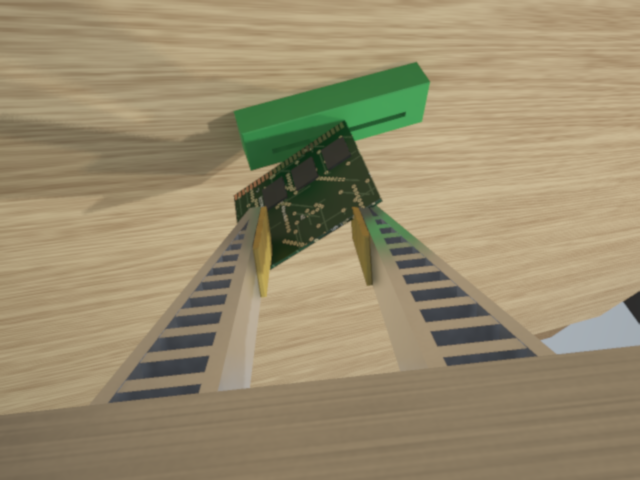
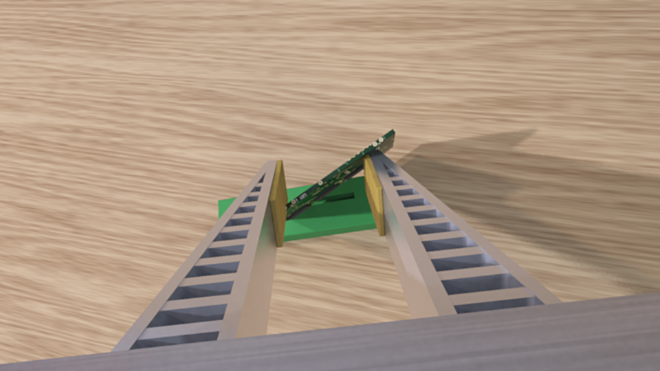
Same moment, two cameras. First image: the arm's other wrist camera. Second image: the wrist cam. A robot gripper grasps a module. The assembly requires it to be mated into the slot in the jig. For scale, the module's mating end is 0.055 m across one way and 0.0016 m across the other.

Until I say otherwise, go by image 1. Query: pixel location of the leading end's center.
(288, 159)
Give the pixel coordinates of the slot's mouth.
(340, 132)
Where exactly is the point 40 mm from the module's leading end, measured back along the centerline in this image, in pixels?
(305, 225)
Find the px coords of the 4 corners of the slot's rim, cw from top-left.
(271, 149), (406, 111), (405, 116), (272, 154)
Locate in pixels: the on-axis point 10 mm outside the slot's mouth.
(349, 150)
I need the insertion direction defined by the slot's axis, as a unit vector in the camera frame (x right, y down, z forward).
[-0.32, -0.80, 0.50]
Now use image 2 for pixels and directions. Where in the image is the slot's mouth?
(293, 205)
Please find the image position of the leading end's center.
(340, 182)
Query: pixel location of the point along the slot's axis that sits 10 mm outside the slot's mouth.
(285, 199)
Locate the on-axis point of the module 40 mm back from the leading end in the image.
(329, 179)
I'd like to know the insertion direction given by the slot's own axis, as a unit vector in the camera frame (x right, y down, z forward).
[0.25, 0.26, 0.93]
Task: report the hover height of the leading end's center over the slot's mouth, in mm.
0.8 mm
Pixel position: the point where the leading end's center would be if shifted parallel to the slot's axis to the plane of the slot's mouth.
(340, 183)
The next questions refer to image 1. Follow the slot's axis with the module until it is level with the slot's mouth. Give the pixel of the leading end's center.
(287, 158)
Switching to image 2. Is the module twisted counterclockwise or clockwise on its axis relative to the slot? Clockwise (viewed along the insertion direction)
counterclockwise
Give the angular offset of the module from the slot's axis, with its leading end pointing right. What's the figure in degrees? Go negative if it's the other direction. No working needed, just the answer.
-8
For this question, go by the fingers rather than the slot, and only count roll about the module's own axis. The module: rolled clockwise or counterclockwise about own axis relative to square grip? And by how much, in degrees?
counterclockwise, 29 degrees
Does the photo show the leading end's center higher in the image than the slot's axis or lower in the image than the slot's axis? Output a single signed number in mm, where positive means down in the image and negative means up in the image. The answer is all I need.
-8.5
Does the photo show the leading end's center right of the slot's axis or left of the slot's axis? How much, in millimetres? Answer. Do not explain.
right, 21.9 mm
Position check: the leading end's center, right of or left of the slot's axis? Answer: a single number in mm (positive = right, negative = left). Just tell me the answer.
21.9
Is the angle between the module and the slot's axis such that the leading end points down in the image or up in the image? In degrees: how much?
up, 14 degrees
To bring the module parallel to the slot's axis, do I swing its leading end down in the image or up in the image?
down
